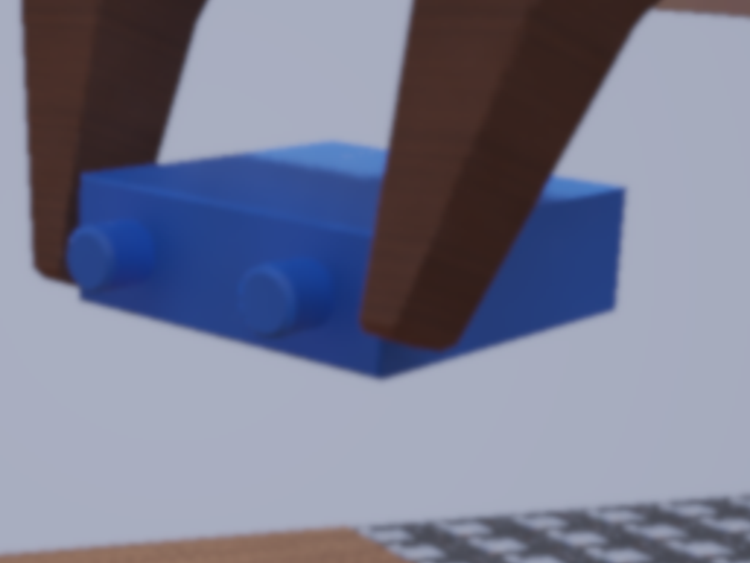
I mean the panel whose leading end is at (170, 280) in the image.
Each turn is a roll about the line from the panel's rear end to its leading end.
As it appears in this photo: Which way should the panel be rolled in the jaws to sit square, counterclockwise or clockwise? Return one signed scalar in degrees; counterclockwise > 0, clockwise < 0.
+4
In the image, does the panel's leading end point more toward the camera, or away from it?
Toward
